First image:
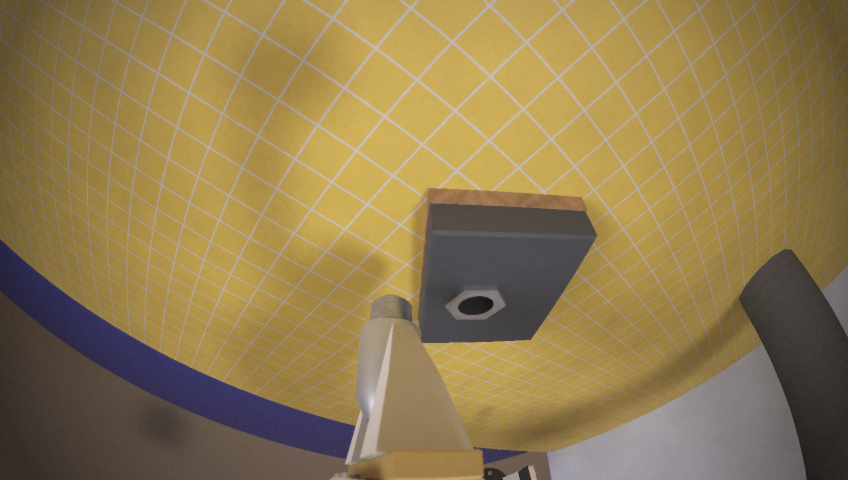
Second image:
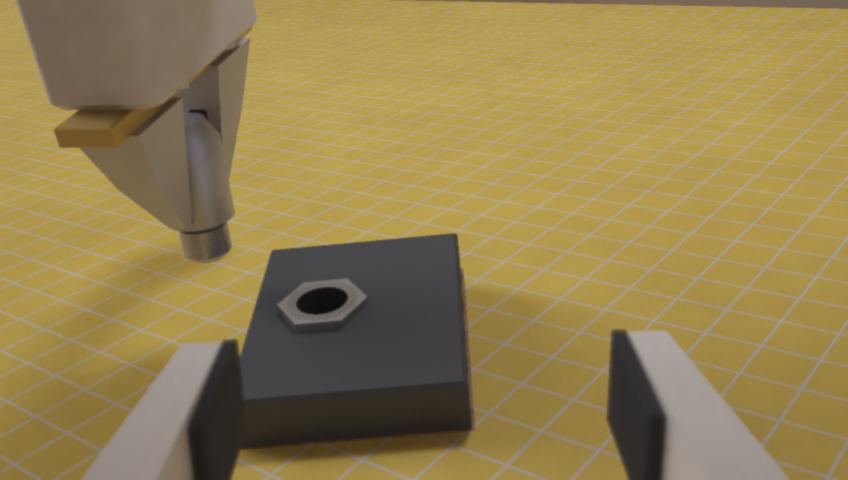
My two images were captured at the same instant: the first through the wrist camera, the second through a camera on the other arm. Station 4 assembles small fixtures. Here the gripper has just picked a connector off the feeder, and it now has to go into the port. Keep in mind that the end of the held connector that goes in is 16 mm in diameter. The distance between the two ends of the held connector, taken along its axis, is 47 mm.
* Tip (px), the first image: [391, 303]
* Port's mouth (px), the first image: [475, 306]
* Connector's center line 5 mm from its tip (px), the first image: [391, 313]
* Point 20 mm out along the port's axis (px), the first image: [480, 345]
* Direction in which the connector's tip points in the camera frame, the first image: [-0.04, -0.68, 0.73]
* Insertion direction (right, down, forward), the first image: [-0.02, -0.73, 0.69]
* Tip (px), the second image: [209, 256]
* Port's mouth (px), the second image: [322, 300]
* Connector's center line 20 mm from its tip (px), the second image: [197, 200]
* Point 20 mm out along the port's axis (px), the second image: [311, 245]
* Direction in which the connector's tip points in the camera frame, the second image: [0.09, 0.91, 0.41]
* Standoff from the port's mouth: 10 mm
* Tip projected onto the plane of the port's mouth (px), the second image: [215, 282]
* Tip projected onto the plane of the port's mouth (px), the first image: [392, 282]
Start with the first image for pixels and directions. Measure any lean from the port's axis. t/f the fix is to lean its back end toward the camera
false
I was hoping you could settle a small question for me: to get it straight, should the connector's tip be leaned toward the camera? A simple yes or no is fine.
Yes
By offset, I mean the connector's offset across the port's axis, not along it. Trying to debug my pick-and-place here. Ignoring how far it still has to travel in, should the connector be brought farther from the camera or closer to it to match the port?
Farther
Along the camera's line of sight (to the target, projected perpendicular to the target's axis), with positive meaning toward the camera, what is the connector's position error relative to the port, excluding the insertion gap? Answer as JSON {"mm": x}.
{"mm": 23}
